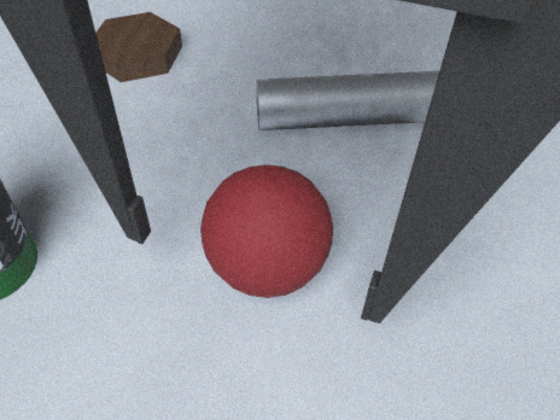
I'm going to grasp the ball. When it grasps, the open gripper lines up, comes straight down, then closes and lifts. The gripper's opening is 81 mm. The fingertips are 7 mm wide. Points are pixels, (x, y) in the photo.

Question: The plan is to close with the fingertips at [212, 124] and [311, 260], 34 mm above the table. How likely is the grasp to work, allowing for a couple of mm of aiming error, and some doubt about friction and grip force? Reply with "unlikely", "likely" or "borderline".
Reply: borderline
